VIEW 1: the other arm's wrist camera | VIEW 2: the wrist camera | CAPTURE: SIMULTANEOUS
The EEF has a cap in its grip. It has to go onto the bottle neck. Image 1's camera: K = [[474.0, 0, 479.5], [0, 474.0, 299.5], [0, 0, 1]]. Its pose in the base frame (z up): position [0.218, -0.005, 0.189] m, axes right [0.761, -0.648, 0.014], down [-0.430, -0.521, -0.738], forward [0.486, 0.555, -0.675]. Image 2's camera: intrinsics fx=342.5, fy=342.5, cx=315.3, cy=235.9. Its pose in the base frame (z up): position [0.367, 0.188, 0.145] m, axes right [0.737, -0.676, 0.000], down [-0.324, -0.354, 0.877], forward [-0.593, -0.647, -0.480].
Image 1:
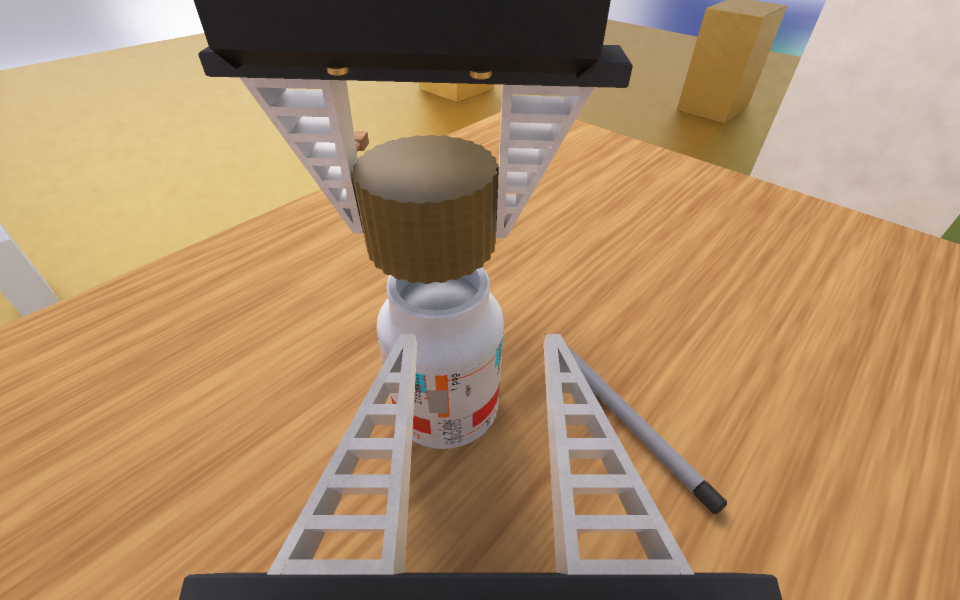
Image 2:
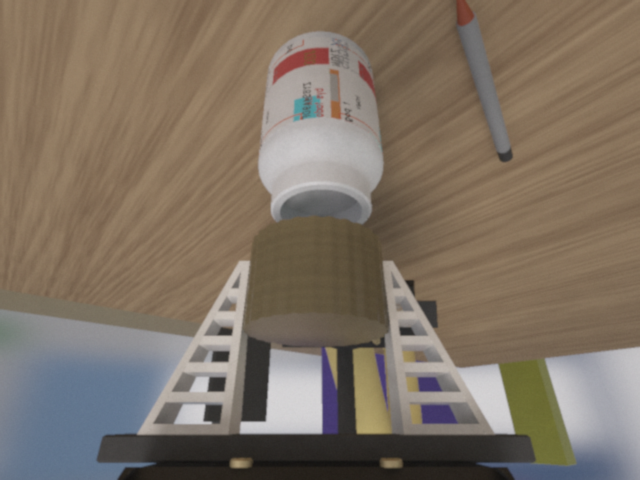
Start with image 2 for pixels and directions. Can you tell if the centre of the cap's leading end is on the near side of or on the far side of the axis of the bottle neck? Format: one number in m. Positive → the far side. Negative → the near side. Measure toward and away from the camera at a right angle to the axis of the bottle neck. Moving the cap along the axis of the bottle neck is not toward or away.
-0.0022

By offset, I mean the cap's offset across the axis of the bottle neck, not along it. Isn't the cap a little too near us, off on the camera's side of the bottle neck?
Yes

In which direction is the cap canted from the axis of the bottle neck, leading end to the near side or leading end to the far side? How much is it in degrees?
0 degrees

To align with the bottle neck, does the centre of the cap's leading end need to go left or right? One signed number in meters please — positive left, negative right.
-0.0017

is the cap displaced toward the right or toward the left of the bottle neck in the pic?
toward the left
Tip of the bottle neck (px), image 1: (438, 281)
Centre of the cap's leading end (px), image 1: (431, 242)
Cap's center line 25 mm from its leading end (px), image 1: (426, 177)
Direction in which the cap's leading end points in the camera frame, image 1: [0.00, 0.74, 0.68]
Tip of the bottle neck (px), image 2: (321, 214)
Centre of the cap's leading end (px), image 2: (316, 249)
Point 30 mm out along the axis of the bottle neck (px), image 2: (321, 288)
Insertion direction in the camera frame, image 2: [0.00, -0.88, 0.48]
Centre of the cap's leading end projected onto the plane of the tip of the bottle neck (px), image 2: (316, 210)
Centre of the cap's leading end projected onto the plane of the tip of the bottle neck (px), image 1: (434, 277)
